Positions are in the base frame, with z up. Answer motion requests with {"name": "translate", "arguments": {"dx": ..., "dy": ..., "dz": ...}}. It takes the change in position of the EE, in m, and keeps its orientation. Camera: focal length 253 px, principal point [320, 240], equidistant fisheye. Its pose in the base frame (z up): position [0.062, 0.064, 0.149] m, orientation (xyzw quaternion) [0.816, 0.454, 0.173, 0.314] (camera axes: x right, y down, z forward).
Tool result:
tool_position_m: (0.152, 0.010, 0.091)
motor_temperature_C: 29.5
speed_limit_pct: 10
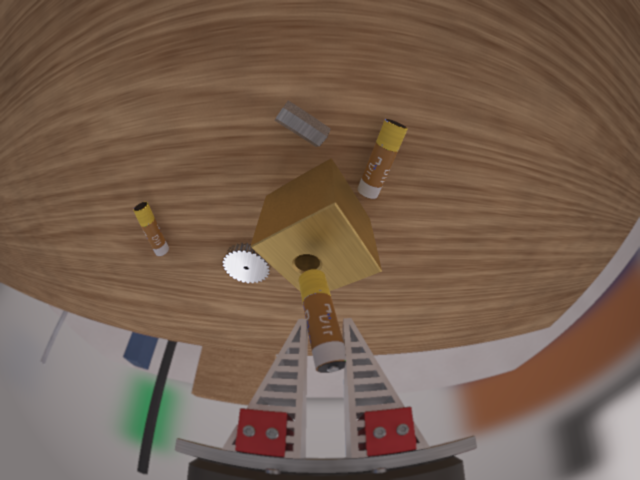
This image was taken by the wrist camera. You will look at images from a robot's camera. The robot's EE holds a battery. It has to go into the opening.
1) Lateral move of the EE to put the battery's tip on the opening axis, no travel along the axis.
{"name": "translate", "arguments": {"dx": 0.001, "dy": -0.004, "dz": 0.000}}

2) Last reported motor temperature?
29.5 C

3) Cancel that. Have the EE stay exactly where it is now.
{"name": "translate", "arguments": {"dx": 0.000, "dy": 0.000, "dz": 0.000}}
